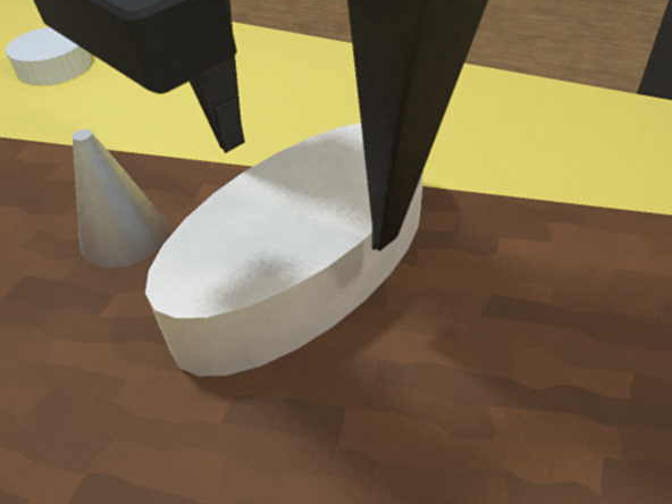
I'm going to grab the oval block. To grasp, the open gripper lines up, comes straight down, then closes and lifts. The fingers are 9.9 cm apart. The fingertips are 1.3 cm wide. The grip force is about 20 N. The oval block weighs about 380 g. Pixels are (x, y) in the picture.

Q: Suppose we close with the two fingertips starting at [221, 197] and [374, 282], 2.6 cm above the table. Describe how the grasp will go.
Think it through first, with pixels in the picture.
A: Way in: clear.
The fingers overlap it by 1.6 cm from their tips.
Width at the pads: 7.7 cm
Once gripped, the pads press on it head-on.
Weight: about 380 g
Center of mass: [304, 235], 0.8 cm horizontally from the middle of where it's gripped
The pads can hold that.
Answer: It's held firmly, and lifts cleanly.
